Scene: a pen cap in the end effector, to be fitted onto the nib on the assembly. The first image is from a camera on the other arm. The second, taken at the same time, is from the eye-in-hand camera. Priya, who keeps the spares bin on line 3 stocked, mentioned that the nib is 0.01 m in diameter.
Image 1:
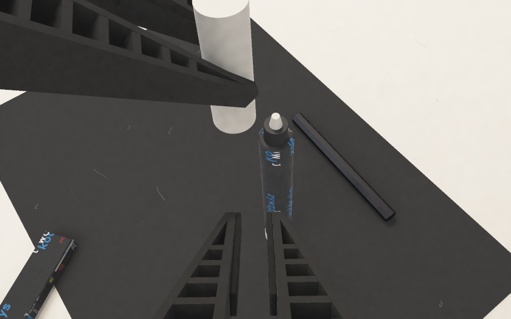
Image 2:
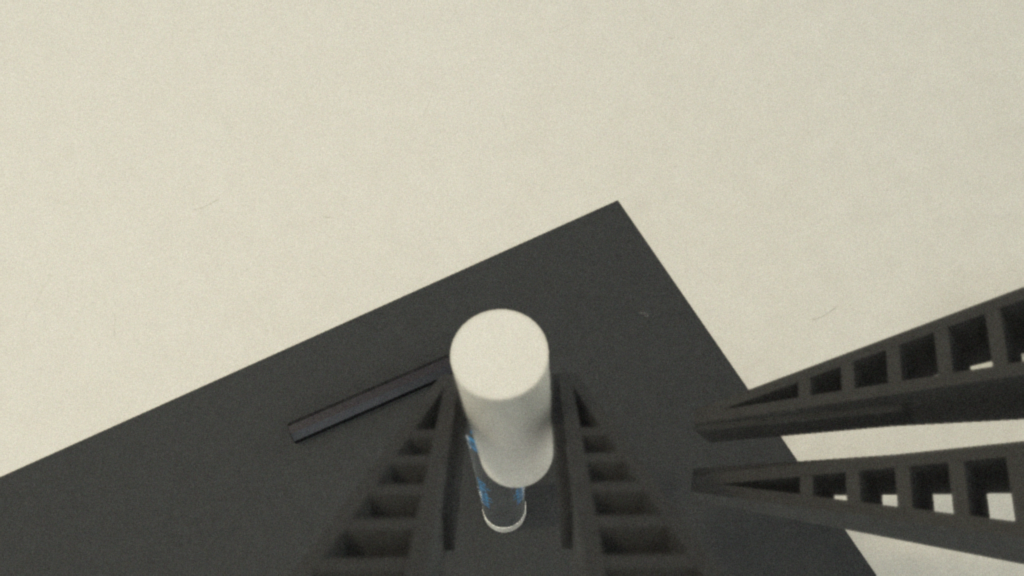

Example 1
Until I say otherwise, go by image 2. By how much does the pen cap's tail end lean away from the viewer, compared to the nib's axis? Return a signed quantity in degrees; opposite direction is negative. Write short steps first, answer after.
Bottom at x=516, y=451
30 mm back along its center line: x=506, y=396
If it were straight, that would be at x=513, y=399
The difference has a component of 3.2 px away from the viewer
At about 5.69 px/mm, that's 3.2 / 5.69 = 0.6 mm
Its tail end leans asin(0.6 / 30) = 1° that way, so its bottom points toward the viewer
Answer: +1
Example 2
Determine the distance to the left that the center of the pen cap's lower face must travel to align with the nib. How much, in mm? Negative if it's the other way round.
+4.4
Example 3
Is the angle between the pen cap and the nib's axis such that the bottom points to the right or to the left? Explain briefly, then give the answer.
Bottom at x=516, y=451
30 mm back along its center line: x=506, y=396
If it were straight, that would be at x=513, y=399
The difference has a component of 6.3 px to the left
At about 6.01 px/mm, that's 6.3 / 6.01 = 1.0 mm
Its tail end leans asin(1.0 / 30) = 2° that way, so its bottom points to the right
Answer: Right
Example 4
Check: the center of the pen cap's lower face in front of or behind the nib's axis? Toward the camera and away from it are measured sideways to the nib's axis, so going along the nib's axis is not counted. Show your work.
Image 2: bottom at x=516, y=451, nib at x=489, y=399
Image 1: bottom at x=234, y=117, nib at x=275, y=116
Let g be the gap along the axis, d the offset away from image 2's camera, and s the offset to the right in image 2
s ≈ 4.4 mm
In image 2 it looks -10.9 mm out along the axis: 0.35 g + 0.94 d - 0.03 s = -10.9
In image 1 it looks 0.0 mm out along the axis: 0.6 g + 0.21 d - 0.77 s = 0.0
Solving: g = 11.1 mm, d = -15.6 mm
Answer: In front
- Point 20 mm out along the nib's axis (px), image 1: x=274, y=79
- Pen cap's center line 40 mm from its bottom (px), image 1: x=223, y=22
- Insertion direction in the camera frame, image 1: [0.05, 0.53, 0.85]
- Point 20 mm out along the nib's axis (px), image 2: x=485, y=364
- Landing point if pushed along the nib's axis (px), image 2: x=517, y=467
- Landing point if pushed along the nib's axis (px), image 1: x=237, y=135
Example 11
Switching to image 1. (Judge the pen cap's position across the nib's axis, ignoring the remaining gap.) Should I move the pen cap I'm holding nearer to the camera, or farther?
I should move it farther.
